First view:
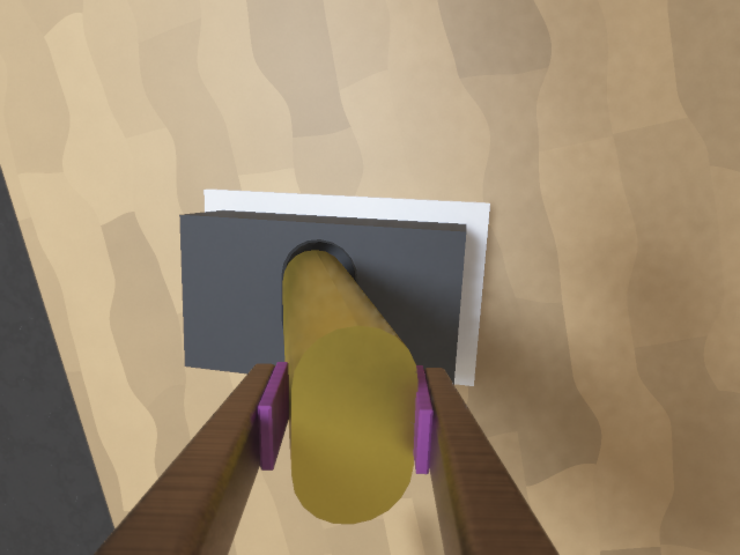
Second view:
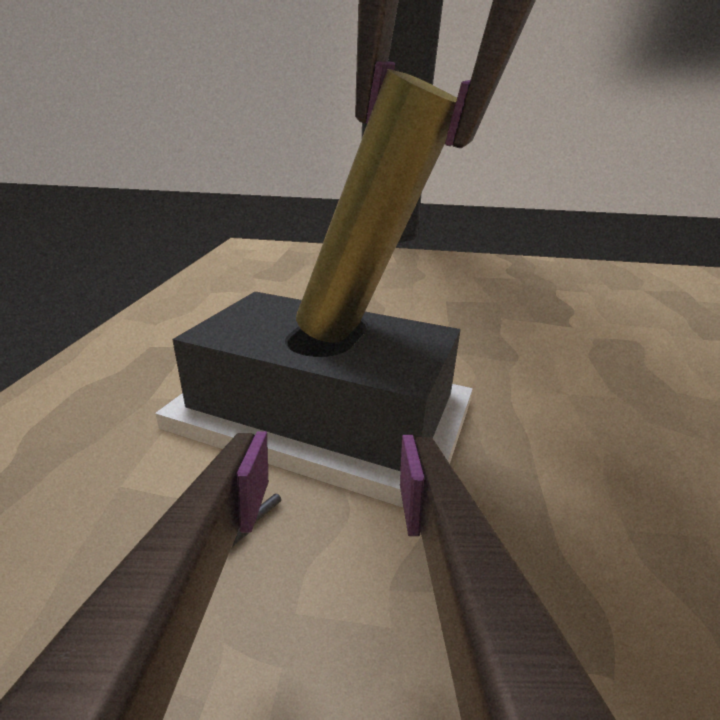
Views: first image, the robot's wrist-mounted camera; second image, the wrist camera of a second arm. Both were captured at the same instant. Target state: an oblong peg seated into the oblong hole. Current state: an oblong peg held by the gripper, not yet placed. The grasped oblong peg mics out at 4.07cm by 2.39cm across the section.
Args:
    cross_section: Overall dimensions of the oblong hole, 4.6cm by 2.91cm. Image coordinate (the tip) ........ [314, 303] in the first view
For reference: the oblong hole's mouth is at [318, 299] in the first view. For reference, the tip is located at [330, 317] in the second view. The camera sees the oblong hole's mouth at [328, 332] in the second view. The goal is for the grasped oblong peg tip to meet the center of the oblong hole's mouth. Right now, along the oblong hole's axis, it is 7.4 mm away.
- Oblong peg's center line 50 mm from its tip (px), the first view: [328, 346]
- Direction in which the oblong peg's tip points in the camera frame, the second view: [-0.36, 0.75, 0.56]
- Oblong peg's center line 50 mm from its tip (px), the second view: [372, 217]
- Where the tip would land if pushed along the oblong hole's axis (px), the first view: [320, 298]
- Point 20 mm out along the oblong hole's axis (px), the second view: [328, 291]
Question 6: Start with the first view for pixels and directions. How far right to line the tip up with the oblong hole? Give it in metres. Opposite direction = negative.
-0.0007
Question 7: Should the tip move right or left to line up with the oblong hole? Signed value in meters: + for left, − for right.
0.0007
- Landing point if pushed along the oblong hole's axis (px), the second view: [330, 332]
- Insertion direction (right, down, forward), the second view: [-0.02, 0.88, 0.48]
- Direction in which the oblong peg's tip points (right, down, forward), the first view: [-0.19, -0.19, 0.96]
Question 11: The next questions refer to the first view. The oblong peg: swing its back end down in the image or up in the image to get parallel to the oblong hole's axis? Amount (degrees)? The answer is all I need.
Up, 0.5°
